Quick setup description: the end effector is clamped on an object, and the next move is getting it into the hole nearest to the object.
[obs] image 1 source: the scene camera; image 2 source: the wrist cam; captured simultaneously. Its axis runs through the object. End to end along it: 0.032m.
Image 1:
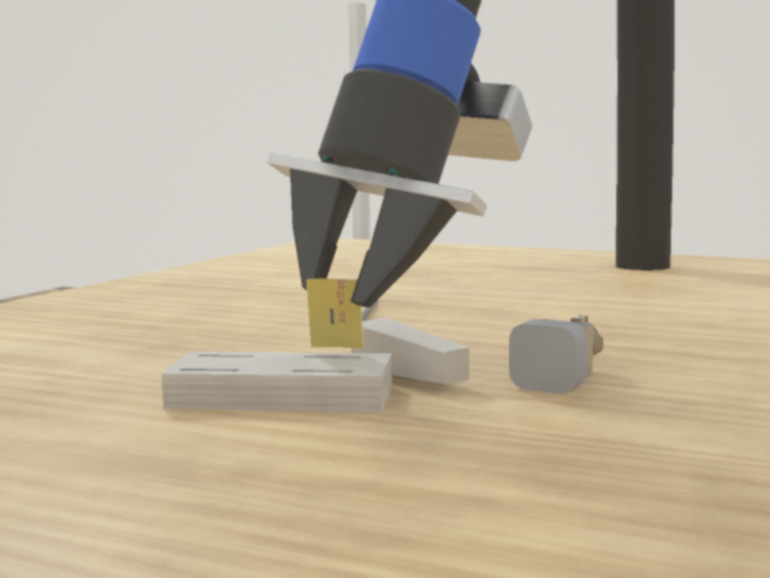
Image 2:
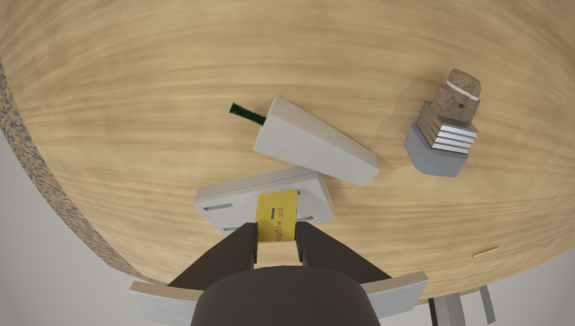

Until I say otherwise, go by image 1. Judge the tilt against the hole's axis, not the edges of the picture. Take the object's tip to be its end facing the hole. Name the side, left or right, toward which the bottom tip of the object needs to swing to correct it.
left

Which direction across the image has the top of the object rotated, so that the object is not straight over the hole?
Left

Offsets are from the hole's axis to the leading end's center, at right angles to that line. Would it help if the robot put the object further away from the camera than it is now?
No

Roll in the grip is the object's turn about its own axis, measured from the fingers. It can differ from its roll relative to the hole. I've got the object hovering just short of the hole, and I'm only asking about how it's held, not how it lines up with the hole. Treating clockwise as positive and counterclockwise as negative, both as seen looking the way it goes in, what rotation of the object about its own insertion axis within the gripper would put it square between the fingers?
22°

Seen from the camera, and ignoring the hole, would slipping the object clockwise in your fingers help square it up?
Yes

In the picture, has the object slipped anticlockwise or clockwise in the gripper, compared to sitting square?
anticlockwise

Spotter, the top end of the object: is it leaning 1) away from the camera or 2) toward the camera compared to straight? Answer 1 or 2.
2

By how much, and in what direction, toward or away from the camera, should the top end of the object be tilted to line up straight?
6° away from the camera

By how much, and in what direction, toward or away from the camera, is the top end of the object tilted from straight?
6° toward the camera

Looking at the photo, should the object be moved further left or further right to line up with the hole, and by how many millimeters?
Further left, 2.3 mm

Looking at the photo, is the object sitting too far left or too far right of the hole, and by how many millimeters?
Too far right, 2.3 mm
